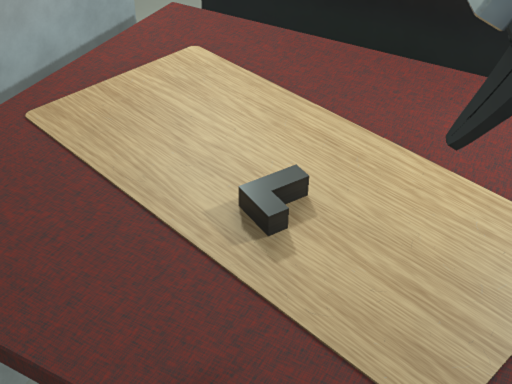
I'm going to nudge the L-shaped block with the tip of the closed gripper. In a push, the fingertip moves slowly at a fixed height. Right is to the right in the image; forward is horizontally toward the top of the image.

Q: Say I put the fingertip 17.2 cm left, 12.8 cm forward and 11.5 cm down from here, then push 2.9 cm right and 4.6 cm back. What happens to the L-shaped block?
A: It slides along with almost no turn.
